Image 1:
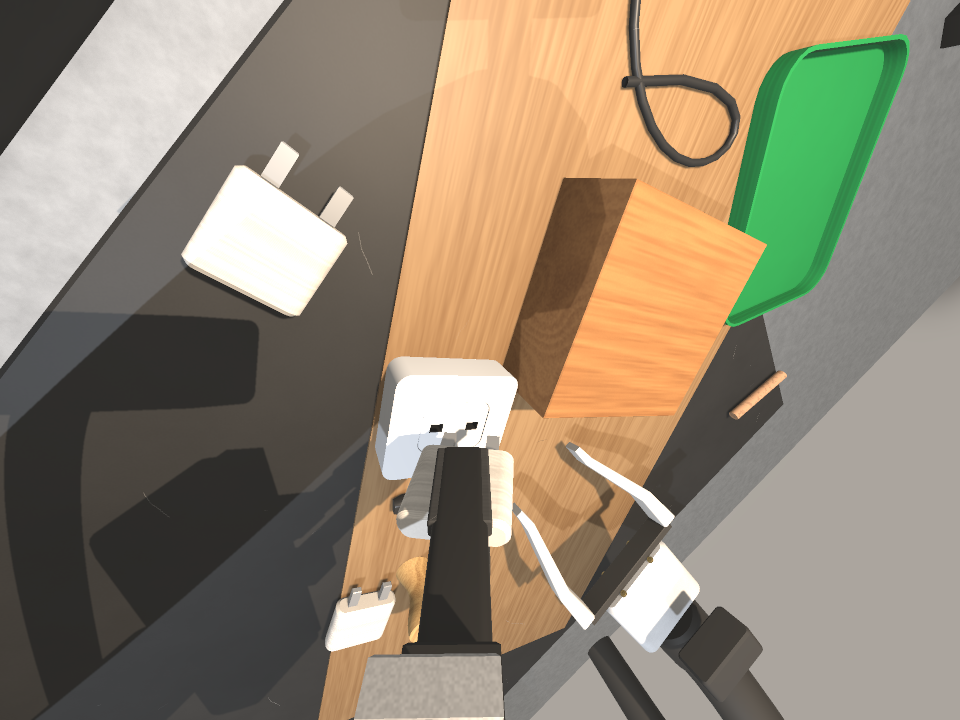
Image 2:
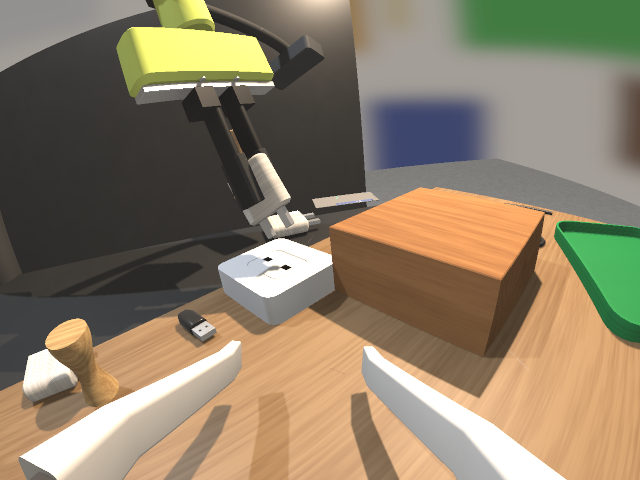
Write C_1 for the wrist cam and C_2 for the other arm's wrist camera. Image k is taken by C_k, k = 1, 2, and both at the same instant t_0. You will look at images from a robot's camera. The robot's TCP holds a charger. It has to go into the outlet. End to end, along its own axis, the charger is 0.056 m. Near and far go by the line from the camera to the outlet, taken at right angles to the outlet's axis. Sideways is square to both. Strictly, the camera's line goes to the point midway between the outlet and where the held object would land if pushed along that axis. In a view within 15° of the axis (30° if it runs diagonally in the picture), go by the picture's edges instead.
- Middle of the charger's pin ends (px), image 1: [471, 436]
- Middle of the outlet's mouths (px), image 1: [454, 427]
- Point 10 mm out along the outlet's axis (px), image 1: [461, 437]
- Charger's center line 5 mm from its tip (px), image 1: [470, 443]
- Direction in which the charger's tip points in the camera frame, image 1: [0.11, -0.43, 0.90]
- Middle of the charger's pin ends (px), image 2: [281, 231]
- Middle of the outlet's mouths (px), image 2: [276, 263]
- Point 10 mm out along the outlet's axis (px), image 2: [274, 251]
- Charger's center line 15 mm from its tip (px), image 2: [271, 214]
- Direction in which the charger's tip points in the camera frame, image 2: [0.50, 0.86, 0.05]
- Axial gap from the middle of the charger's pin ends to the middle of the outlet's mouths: 21.6 mm
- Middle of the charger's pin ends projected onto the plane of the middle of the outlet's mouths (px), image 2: [285, 258]
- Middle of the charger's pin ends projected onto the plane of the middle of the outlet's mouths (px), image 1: [456, 413]
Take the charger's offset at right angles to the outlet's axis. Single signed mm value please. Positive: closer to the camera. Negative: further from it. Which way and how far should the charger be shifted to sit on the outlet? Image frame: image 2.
6.0
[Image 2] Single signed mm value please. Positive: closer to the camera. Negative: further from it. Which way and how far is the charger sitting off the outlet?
-6.0
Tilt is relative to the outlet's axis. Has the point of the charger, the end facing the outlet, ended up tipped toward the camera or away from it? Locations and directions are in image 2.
Toward the camera
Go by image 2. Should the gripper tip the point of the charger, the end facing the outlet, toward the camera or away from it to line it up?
Away from it
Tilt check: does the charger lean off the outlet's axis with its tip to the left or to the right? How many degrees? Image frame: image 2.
Right, 21 deg
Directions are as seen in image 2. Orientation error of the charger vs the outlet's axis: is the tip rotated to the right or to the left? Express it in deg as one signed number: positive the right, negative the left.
21
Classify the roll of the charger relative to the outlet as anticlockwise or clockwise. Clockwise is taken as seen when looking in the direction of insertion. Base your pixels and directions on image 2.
Anticlockwise
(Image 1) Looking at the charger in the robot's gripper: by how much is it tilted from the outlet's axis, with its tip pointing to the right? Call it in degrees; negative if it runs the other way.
27
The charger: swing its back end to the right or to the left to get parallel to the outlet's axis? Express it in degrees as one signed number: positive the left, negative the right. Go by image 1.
-27
